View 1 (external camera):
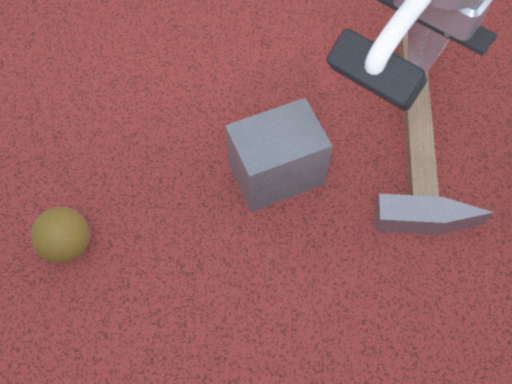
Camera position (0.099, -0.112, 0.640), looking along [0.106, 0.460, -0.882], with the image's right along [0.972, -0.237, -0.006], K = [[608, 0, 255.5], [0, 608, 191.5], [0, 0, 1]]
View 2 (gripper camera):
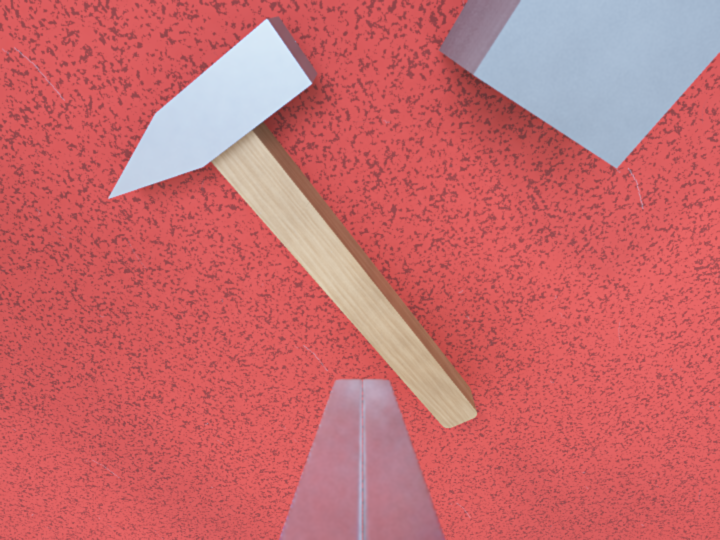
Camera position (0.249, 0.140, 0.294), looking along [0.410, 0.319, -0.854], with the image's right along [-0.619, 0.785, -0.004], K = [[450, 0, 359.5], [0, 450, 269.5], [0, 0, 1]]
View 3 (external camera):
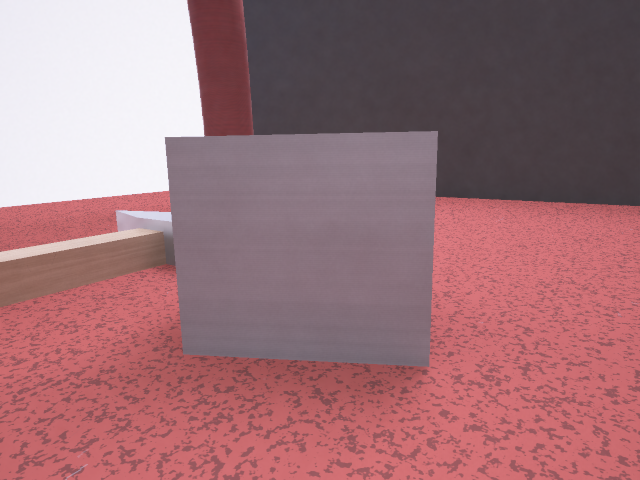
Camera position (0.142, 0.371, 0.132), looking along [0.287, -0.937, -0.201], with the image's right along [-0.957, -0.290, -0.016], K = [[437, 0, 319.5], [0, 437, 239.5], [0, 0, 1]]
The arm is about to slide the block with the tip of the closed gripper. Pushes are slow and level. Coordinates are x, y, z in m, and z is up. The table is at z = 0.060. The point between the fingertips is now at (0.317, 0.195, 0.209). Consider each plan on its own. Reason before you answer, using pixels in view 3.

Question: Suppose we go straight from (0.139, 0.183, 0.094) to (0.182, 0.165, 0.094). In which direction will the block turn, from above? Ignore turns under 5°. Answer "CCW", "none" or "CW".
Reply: Center of mass: (313, 235)
Path: (459, 240) to (365, 229)
Looking along the push, its line passes 0.044 m right of the center of mass.
Pushing on the right turns it counterclockwise.
Answer: CCW

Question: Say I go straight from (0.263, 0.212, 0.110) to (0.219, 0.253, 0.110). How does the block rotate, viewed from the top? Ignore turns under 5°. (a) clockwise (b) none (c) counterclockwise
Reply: Center of mass: (313, 235)
Path: (160, 205) to (196, 224)
Looking along the push, its line passes 0.050 m right of the center of mass.
Pushing on the right turns it counterclockwise.
Answer: c

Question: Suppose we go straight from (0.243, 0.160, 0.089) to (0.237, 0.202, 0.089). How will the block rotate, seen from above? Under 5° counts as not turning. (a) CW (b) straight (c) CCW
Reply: Center of mass: (313, 235)
Path: (255, 232) to (228, 250)
Looking along the push, its line passes 0.040 m right of the center of mass.
Pushing on the right turns it counterclockwise.
Answer: c

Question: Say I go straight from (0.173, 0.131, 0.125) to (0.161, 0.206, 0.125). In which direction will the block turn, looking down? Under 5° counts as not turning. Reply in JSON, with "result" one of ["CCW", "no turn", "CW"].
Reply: Center of mass: (313, 235)
Path: (395, 163) to (401, 169)
Looking along the push, its line passes 0.034 m left of the center of mass.
Pushing on the left turns it clockwise.
Answer: {"result": "CW"}

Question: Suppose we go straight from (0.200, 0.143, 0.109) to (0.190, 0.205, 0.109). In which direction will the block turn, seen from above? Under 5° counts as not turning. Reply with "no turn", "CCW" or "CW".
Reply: Center of mass: (313, 235)
Path: (341, 193) to (326, 209)
Looking along the push, its line passes 0.006 m left of the center of mass.
Pushing on the left turns it clockwise.
Answer: CW
